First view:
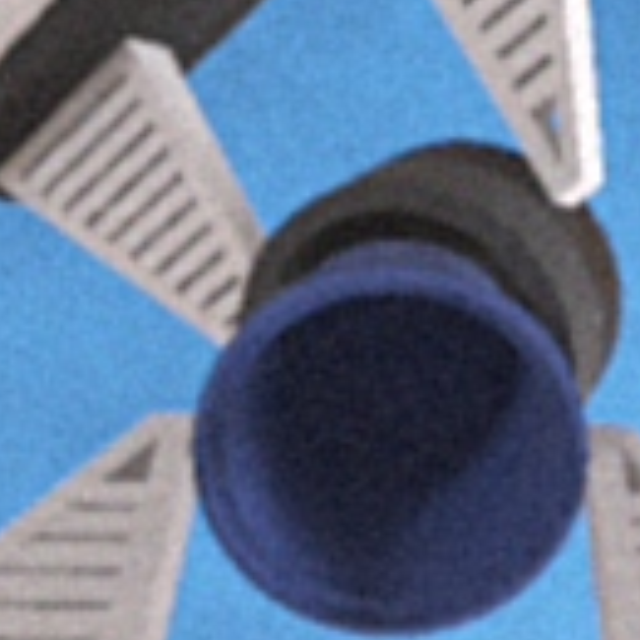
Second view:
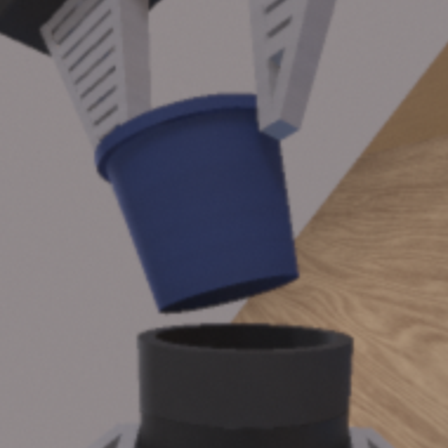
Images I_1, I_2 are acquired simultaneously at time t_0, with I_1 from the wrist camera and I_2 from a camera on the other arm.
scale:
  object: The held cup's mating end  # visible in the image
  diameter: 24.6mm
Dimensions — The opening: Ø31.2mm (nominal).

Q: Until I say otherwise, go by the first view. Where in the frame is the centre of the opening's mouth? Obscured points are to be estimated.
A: [400, 358]
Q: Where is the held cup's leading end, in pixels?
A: [398, 364]
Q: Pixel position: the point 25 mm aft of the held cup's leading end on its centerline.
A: [391, 456]
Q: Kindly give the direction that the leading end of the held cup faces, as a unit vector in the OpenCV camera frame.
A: [-0.04, -0.36, 0.93]
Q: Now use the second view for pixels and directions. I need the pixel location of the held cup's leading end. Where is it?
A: [229, 295]
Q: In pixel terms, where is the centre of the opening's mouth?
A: [245, 335]
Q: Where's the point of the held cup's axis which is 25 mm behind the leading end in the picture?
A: [191, 146]
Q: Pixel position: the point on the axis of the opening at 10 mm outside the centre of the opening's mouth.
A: [246, 276]
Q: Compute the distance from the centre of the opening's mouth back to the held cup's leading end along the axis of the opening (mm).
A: 6.8 mm
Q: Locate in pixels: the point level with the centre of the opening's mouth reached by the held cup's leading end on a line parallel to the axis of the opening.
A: [229, 335]
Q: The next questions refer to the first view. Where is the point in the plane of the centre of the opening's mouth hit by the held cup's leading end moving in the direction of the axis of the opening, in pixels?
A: [421, 343]
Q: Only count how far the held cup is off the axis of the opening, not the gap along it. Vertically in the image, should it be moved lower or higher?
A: Lower
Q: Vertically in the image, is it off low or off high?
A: High
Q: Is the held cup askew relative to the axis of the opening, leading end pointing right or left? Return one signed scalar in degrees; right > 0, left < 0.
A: -18
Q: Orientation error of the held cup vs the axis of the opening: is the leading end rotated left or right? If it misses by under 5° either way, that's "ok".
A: Left
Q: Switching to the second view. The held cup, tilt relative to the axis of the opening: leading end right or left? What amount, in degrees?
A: Right, 15°
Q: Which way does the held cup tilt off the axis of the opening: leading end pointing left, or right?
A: Right
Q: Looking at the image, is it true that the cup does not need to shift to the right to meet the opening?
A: No
